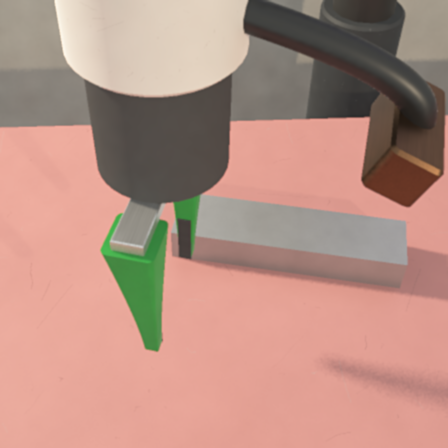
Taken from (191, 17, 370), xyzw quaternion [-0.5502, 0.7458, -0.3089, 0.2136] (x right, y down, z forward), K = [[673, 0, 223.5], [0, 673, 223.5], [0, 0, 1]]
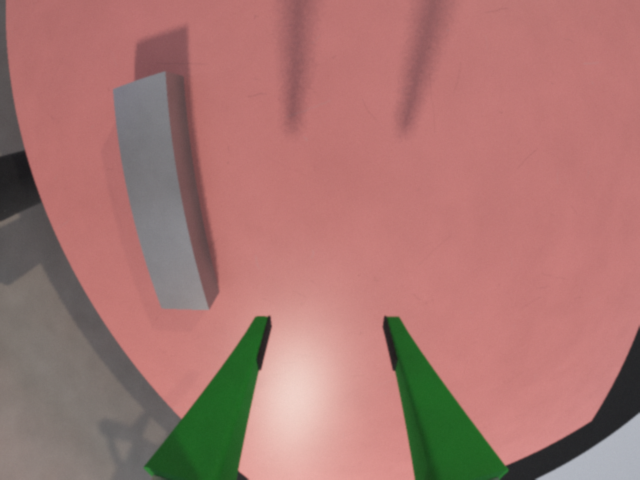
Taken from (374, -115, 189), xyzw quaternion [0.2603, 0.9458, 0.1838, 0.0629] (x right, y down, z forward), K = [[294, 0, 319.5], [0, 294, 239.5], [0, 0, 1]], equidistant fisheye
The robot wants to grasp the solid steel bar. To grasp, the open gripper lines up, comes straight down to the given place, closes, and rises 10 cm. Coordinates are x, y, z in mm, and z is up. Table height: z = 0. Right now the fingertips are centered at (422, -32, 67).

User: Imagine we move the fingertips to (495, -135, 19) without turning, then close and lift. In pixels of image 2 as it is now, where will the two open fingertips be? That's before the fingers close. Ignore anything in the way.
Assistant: (124, 206) and (194, 202)

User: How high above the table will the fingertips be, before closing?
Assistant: 19 mm

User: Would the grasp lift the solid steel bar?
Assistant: Yes.
